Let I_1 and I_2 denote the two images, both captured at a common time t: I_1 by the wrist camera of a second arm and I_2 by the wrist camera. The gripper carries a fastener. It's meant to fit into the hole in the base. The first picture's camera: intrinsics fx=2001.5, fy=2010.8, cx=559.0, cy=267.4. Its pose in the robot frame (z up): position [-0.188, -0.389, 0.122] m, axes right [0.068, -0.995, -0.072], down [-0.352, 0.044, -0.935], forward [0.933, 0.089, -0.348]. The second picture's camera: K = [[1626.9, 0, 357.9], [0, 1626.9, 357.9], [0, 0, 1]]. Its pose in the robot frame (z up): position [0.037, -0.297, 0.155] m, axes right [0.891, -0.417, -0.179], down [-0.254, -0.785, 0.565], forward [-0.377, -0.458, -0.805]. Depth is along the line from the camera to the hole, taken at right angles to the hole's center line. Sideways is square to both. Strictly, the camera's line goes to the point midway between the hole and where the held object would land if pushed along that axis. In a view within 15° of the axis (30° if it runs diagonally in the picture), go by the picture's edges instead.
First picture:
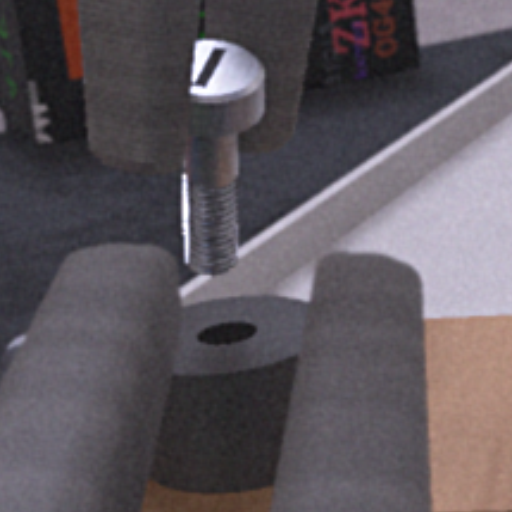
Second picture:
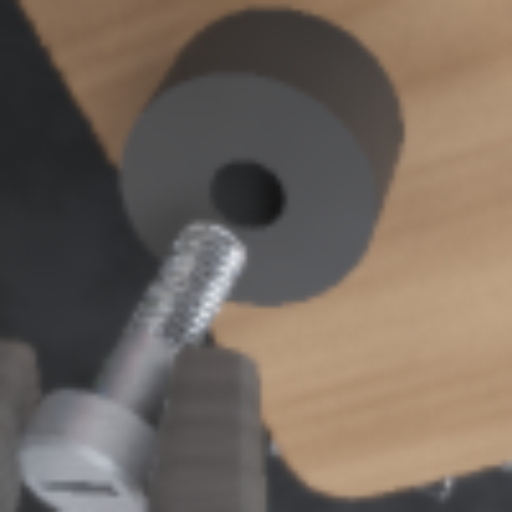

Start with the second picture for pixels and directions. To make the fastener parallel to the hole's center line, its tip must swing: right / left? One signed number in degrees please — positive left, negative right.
3
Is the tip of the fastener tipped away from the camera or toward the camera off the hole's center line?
toward
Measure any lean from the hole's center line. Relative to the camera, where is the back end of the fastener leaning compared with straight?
Away from the camera
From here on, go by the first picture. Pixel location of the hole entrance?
x=227, y=333
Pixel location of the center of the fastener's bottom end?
x=212, y=260
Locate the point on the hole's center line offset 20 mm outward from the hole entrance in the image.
x=199, y=132
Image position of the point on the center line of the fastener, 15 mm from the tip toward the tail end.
x=210, y=129
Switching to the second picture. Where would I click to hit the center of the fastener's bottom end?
x=215, y=245
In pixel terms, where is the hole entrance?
x=247, y=195
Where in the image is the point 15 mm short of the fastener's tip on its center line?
x=122, y=407
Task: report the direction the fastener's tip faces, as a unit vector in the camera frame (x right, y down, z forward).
[0.36, -0.75, 0.55]
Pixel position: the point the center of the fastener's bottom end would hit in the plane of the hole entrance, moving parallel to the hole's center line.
x=240, y=193
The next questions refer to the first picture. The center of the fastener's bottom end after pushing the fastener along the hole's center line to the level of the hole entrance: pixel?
x=222, y=335
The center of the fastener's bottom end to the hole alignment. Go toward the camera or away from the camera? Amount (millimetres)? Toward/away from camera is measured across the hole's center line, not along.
0.3 mm away
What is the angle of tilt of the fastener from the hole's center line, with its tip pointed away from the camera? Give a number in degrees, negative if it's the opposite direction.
20
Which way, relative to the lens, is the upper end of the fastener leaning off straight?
Toward the lens
